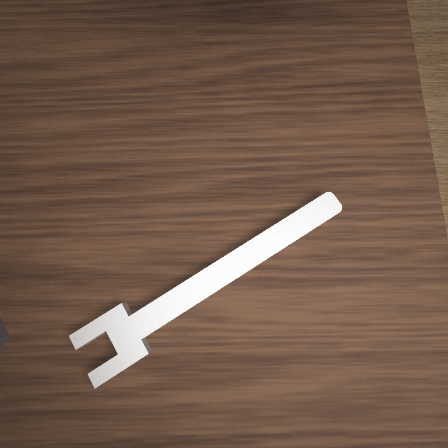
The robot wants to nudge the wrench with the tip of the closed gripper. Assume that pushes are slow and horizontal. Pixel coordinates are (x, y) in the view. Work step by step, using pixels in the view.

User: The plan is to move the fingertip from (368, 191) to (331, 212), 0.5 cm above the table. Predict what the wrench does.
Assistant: Center of mass: (204, 284)
The line of the push goes through the center of mass.
That leaves almost no lever to turn it.
Answer: It slides along with almost no turn.
